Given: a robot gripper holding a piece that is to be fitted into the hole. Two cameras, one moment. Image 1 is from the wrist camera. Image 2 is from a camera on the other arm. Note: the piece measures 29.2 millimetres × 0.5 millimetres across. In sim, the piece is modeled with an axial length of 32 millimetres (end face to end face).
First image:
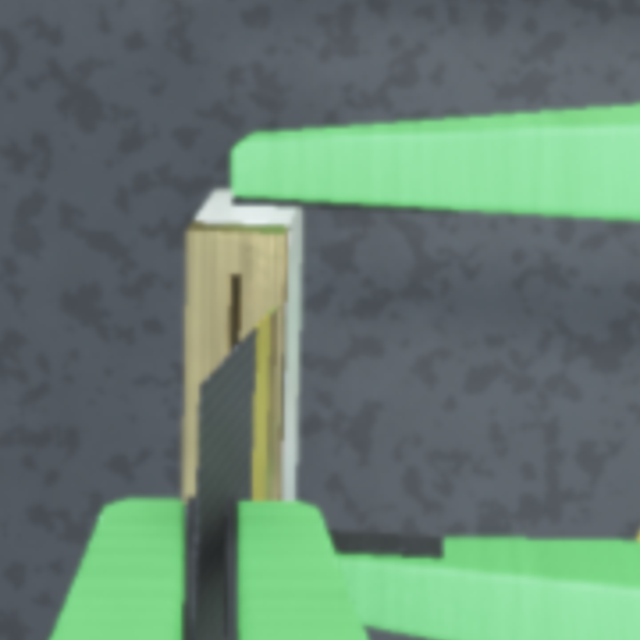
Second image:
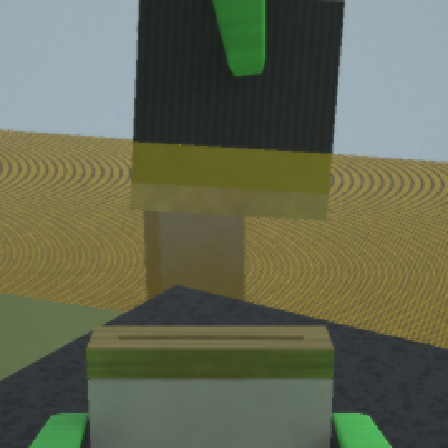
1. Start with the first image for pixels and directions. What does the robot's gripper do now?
Tilt the piece's tail end 5.4 deg right, pivoting on its leading end. Shift the piece 5.1 mm left and 4.4 mm to the far side. Then slide it straight in.
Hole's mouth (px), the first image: (231, 414)
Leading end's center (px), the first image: (270, 463)
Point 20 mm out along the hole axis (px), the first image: (206, 479)
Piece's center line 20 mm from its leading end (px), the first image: (227, 529)
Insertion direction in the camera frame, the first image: [0.12, -0.15, 0.98]
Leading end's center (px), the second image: (228, 214)
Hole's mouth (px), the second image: (210, 337)
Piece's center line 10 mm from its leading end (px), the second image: (232, 147)
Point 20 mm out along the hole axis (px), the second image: (210, 218)
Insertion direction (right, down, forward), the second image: [0.00, 0.97, 0.26]
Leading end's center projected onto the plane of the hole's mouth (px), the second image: (227, 352)
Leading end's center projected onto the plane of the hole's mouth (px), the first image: (291, 393)
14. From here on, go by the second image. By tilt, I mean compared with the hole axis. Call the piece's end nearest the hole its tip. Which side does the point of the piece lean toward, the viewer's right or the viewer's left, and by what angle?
The viewer's left, 3.3°
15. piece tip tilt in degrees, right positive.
-3.3
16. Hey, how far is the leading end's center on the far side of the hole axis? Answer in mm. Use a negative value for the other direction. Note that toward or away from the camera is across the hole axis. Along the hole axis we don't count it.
-6.2
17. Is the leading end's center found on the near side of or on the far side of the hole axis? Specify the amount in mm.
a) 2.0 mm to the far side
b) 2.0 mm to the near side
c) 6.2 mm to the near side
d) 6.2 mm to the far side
c
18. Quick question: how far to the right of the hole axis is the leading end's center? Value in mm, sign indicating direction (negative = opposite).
+2.8
